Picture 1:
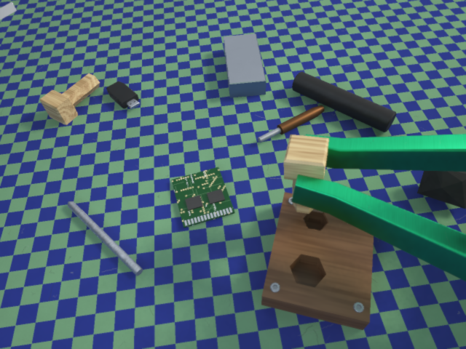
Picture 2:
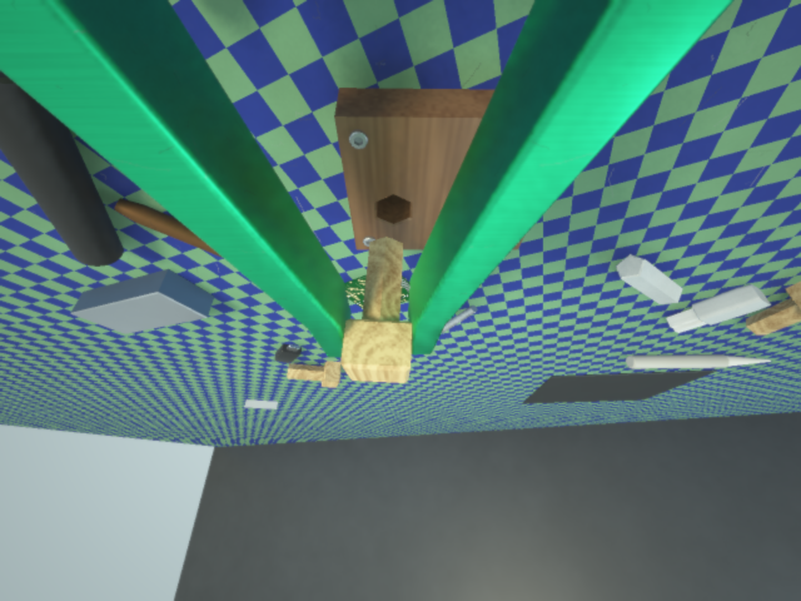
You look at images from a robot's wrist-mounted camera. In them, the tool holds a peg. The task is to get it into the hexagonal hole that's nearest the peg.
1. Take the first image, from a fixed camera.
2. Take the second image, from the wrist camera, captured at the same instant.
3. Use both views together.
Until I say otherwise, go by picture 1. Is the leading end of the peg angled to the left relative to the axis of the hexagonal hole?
No
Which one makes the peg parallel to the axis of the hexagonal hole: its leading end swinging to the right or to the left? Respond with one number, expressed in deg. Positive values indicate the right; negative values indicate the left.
-5
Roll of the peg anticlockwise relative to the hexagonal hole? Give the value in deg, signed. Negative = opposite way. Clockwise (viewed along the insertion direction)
0
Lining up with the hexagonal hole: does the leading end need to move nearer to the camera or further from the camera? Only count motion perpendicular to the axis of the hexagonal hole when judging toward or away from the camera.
Nearer
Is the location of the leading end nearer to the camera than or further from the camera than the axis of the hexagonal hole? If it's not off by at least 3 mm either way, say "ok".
ok
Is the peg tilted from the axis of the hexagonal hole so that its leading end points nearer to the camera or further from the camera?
Nearer
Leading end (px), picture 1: (304, 205)
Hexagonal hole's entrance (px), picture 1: (315, 219)
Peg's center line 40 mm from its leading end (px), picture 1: (306, 153)
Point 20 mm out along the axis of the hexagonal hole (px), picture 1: (320, 200)
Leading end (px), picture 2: (386, 247)
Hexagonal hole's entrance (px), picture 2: (393, 211)
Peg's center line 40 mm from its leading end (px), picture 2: (378, 363)
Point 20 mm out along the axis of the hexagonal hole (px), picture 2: (393, 259)
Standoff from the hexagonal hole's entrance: 9.2 mm
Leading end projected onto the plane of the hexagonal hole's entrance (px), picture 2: (387, 227)
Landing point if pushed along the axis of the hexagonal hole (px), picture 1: (302, 213)
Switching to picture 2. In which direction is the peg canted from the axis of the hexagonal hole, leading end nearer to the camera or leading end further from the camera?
Nearer
